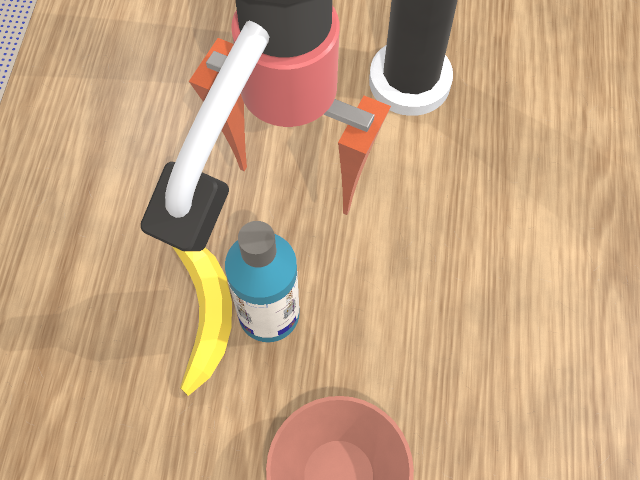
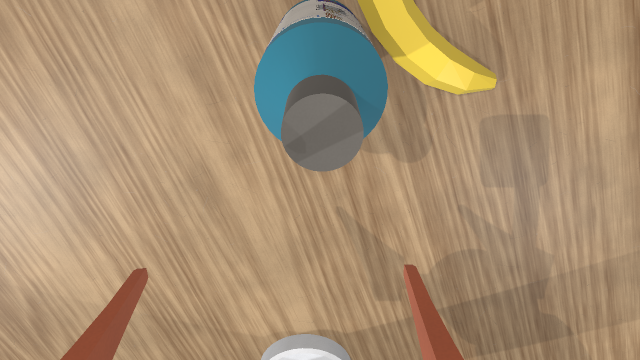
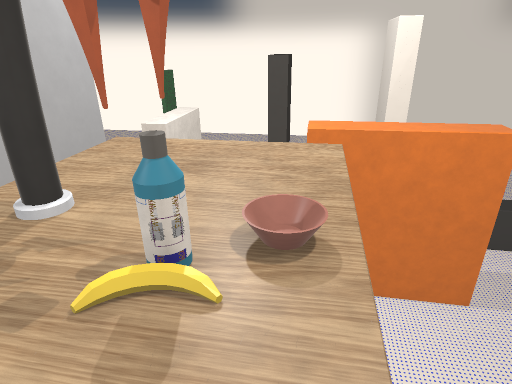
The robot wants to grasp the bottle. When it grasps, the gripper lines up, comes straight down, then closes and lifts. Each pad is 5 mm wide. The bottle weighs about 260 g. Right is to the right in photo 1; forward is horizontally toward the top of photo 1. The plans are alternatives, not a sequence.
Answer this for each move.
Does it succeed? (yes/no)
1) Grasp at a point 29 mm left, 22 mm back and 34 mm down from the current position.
yes
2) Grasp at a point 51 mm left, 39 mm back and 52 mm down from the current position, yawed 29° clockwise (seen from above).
no
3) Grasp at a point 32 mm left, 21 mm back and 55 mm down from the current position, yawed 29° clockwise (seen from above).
yes
